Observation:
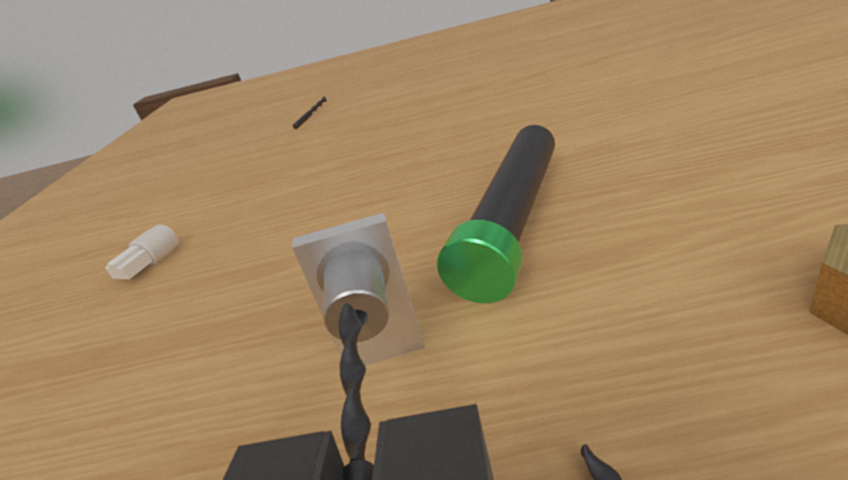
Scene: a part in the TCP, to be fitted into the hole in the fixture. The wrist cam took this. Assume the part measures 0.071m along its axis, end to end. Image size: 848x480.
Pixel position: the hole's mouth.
[356, 318]
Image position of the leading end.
[349, 311]
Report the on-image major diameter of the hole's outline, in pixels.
23
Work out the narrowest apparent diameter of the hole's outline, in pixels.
18
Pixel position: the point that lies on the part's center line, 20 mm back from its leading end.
[353, 377]
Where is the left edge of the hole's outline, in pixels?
[345, 319]
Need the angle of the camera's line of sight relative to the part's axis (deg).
38
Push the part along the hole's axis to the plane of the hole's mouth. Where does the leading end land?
[349, 299]
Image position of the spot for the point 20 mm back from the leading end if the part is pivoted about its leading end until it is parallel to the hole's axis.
[353, 377]
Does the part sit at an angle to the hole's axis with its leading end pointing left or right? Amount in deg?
0°
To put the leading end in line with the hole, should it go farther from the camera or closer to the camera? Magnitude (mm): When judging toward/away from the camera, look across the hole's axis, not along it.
6 mm farther
